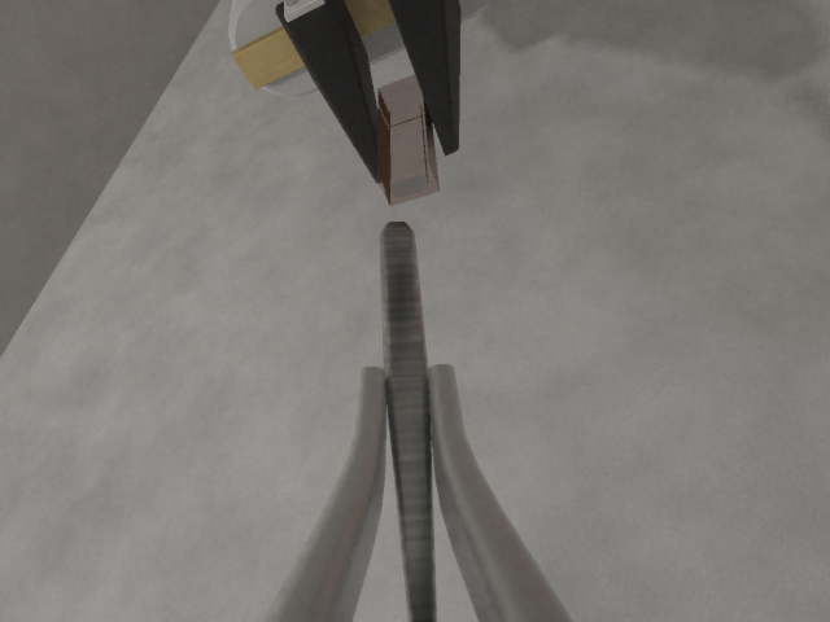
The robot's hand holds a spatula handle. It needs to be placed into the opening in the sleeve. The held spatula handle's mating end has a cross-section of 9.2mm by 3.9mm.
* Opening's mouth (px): [408, 186]
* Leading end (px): [396, 224]
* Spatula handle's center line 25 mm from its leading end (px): [401, 300]
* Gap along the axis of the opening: 10.3 mm
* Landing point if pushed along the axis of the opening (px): [395, 198]
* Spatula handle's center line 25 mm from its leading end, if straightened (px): [398, 302]
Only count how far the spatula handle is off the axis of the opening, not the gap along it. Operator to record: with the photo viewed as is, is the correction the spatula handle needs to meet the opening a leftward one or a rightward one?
Rightward
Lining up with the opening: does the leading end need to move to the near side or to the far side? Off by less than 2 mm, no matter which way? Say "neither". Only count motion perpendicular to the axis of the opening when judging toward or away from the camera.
Near side
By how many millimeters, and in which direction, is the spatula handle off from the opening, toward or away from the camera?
3.8 mm away from the camera
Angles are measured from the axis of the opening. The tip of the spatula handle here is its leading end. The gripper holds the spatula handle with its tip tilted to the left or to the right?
The tip is tilted to the left.
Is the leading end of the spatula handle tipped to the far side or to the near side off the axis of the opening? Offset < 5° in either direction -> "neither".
neither
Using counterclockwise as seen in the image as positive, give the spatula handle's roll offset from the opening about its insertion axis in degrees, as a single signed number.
-20
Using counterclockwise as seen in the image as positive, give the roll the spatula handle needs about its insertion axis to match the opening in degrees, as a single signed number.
20
